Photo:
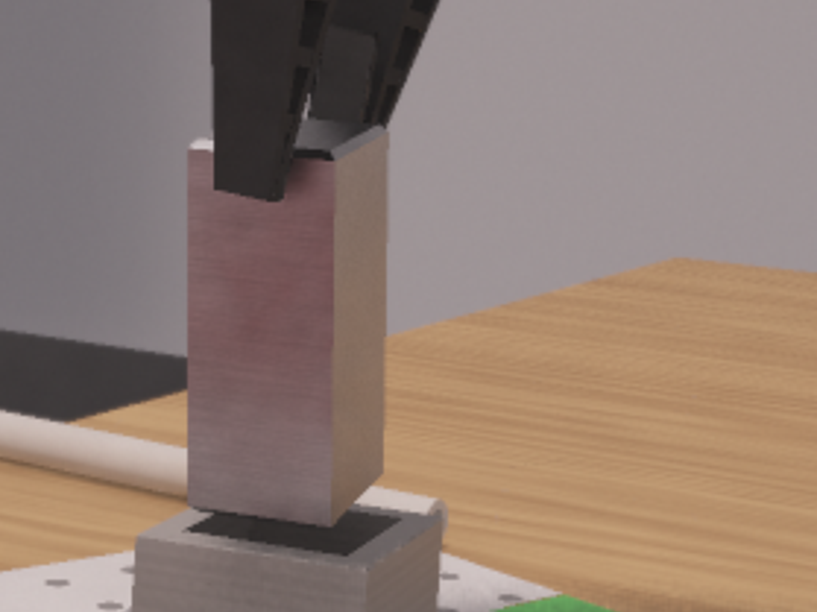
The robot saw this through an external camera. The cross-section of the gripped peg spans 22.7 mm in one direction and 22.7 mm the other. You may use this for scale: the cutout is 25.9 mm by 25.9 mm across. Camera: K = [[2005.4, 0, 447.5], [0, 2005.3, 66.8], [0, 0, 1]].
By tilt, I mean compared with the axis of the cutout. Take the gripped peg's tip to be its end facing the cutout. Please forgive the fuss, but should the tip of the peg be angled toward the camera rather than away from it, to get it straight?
Yes

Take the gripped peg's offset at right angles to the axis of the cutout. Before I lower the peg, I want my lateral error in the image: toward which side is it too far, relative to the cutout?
The left.

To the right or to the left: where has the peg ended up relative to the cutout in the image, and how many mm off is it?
To the left, 1.5 mm

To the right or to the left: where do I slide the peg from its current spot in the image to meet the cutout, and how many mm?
To the right, 1.5 mm

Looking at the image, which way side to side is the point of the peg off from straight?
Right
